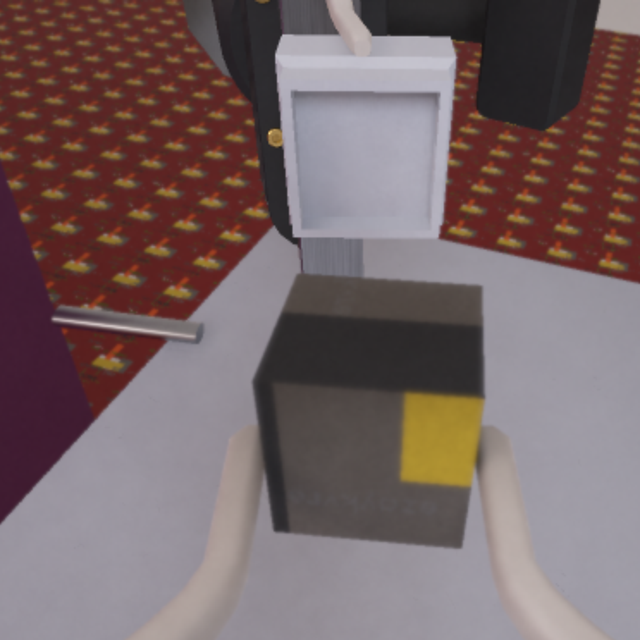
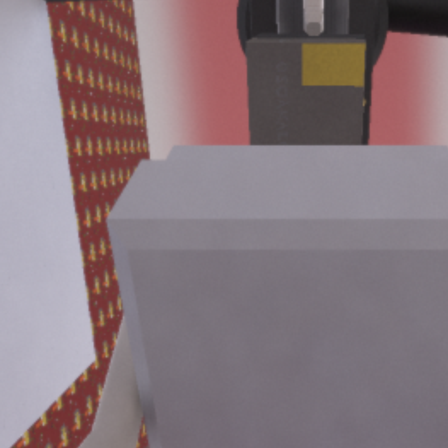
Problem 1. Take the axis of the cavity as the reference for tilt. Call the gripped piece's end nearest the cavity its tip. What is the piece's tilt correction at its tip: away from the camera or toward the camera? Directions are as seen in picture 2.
The tip needs 6.5° away from the camera.

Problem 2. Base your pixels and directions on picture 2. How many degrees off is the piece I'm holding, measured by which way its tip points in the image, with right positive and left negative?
-3.5°

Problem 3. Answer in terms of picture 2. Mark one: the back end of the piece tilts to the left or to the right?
right

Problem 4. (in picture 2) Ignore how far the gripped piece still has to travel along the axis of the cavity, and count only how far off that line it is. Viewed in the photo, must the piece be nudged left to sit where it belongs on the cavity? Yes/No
No

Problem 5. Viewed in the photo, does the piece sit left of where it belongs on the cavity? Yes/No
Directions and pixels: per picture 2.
Yes

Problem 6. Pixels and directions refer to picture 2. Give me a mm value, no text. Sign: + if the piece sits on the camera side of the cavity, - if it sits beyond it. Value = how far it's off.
3
